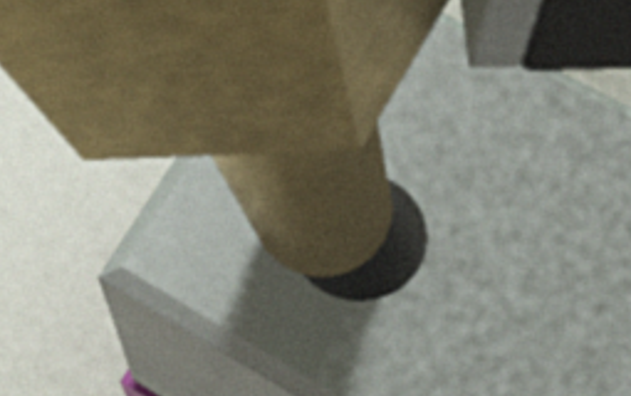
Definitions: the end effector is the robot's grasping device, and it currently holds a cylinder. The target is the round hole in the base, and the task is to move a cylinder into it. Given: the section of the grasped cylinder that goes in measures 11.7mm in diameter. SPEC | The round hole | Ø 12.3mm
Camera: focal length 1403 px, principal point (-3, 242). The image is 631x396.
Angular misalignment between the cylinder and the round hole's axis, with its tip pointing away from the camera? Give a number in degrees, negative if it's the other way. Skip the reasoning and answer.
+5
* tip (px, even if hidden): (322, 212)
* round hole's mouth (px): (357, 235)
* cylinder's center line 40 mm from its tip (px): (263, 49)
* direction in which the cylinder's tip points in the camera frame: [0.30, 0.22, 0.93]
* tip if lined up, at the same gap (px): (365, 212)
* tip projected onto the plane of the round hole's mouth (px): (317, 235)
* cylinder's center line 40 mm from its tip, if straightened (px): (368, 17)
